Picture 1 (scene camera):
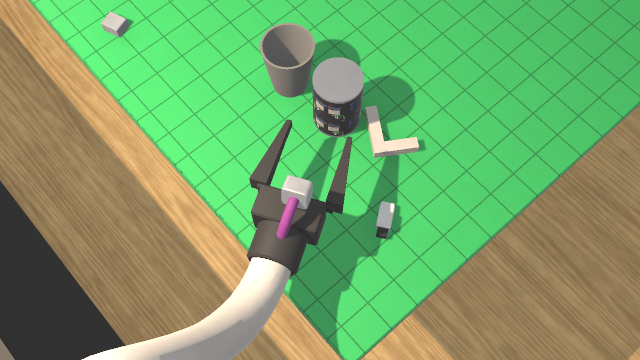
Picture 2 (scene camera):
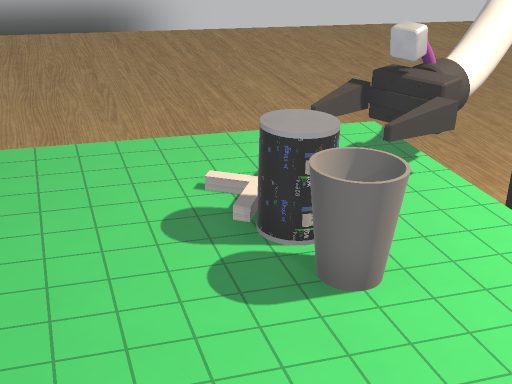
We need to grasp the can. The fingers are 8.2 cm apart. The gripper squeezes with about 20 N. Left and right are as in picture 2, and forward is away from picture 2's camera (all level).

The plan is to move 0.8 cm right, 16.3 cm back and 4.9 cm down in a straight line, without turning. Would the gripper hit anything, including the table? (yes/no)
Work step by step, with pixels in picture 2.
Path of the gripper's tip: (348, 123) to (378, 241)
Height above the table: 9.1 cm to 4.2 cm
After 5.8 cm, a finger hits the can at (320, 155).
Answer: yes
